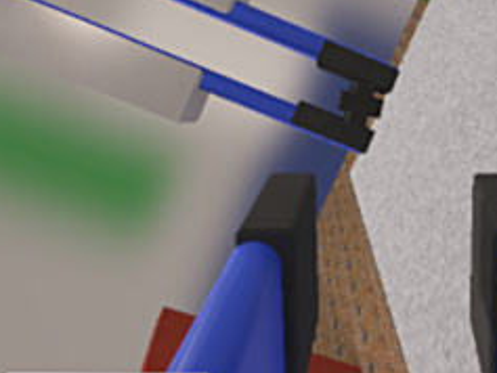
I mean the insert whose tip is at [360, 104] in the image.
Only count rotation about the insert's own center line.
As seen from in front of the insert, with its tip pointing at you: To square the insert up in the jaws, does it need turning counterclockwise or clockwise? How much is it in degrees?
Clockwise, 9 deg

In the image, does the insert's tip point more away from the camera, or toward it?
Toward

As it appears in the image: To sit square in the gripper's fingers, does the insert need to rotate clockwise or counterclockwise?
Clockwise
